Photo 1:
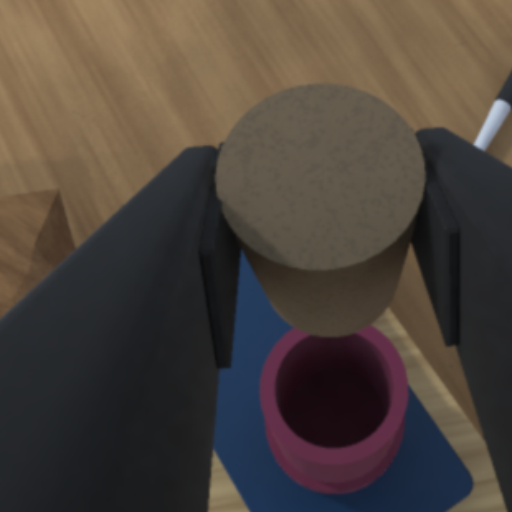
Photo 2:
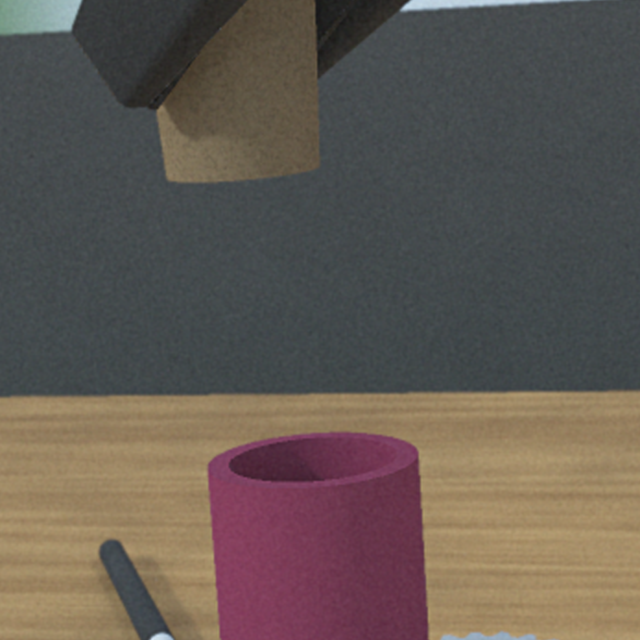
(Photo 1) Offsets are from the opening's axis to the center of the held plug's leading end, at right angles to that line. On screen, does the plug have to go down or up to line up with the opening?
Down
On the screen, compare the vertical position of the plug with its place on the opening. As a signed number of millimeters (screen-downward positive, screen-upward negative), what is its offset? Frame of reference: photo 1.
-10.4 mm
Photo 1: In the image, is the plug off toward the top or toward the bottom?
Top
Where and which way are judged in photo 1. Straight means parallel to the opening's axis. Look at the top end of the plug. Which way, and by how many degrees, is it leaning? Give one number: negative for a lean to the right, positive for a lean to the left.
+2°
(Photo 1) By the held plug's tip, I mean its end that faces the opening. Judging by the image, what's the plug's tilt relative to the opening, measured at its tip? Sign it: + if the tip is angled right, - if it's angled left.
2°
